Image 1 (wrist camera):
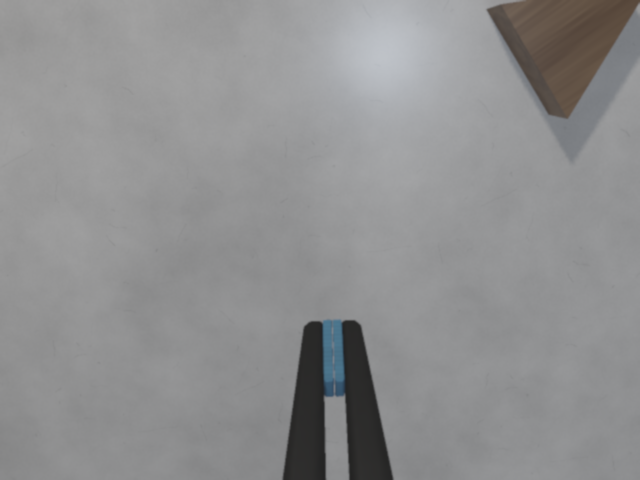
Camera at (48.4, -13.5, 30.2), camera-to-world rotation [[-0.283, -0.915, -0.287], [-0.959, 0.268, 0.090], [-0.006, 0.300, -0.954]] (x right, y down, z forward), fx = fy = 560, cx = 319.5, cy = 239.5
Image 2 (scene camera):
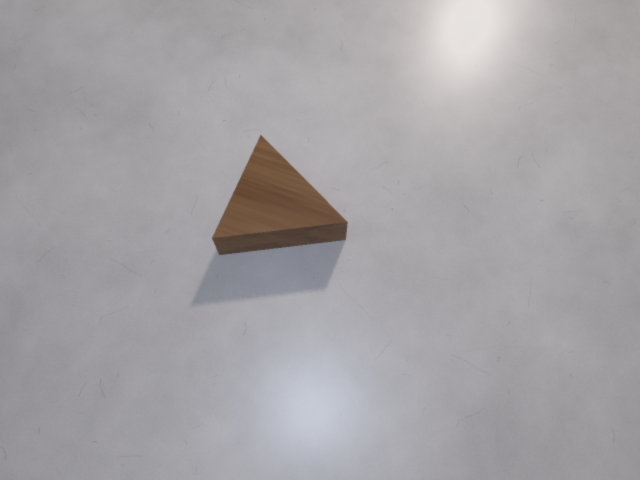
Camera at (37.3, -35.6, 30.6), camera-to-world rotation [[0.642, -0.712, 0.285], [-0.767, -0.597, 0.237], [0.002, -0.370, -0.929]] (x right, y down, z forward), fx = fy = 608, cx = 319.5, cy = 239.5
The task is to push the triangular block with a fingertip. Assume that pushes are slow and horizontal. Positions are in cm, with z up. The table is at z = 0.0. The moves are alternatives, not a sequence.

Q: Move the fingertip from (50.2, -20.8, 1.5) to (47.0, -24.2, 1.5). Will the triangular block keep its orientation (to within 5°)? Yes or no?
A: No

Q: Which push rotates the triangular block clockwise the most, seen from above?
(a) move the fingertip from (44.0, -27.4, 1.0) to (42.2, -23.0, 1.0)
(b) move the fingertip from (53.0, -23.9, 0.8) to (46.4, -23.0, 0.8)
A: (a)

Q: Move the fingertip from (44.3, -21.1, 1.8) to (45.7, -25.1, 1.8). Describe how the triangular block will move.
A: It slides, and turns counterclockwise by about 25° (seen from above).

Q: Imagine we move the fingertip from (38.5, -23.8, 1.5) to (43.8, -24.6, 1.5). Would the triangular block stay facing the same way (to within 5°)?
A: Yes.

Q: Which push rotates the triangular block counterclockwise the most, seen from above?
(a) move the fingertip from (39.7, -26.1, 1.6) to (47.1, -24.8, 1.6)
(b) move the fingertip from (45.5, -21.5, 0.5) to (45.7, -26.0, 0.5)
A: (b)
